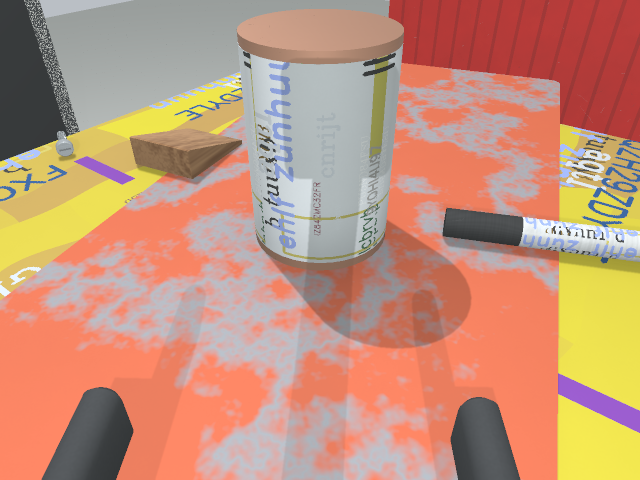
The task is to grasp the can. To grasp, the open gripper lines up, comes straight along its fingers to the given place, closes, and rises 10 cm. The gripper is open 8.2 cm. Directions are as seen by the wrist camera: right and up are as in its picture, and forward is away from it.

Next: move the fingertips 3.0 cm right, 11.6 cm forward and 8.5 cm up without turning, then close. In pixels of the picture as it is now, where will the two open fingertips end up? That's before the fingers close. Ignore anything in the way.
(282, 155) and (451, 157)

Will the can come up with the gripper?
No
